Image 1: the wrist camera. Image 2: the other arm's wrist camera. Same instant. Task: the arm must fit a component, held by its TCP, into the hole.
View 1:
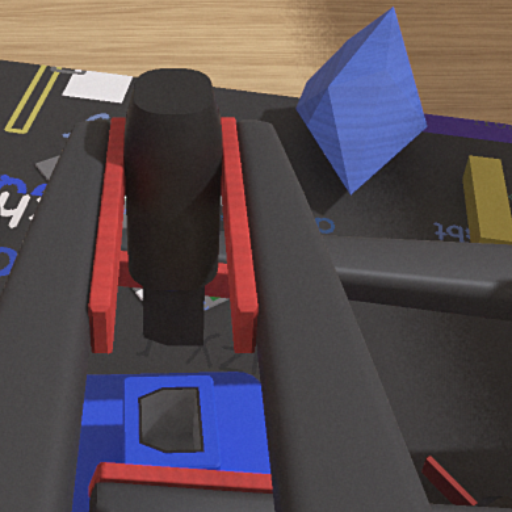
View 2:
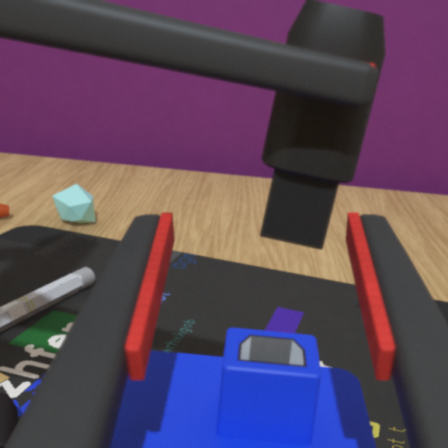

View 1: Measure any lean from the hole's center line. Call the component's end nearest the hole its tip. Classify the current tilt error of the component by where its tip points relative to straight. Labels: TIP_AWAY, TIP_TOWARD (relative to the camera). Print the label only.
TIP_TOWARD
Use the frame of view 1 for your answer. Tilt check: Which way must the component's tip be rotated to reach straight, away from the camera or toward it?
The tip must be rotated 6° away from the camera.
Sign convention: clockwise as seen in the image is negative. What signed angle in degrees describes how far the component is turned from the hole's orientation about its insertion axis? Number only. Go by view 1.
-3
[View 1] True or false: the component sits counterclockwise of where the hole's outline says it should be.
False.
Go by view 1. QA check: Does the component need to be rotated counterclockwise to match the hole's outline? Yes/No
Yes
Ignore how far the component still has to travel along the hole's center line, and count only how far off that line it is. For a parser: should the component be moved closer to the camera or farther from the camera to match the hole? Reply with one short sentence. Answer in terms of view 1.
It should be moved closer to the camera.
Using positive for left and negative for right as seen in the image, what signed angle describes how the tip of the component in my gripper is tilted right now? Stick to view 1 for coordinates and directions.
-2°
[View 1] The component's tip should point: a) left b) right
a
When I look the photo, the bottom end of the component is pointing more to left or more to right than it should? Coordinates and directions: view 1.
right
